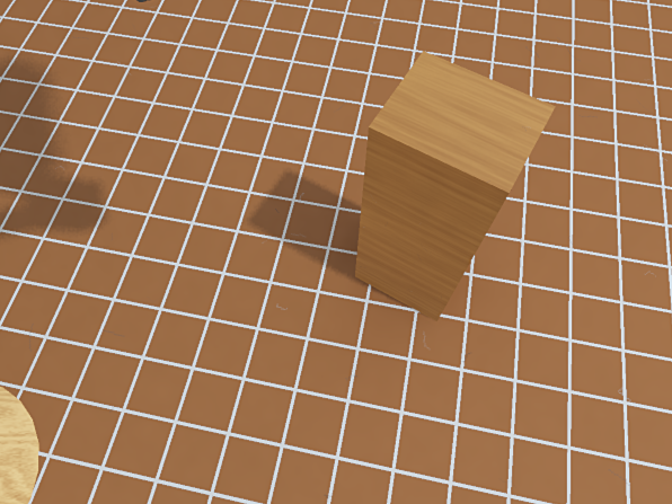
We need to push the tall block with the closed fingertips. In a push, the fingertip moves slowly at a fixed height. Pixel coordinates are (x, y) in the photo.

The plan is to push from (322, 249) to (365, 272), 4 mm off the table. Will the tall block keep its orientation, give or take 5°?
No.

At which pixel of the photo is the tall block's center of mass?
(431, 211)

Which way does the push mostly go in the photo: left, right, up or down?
right
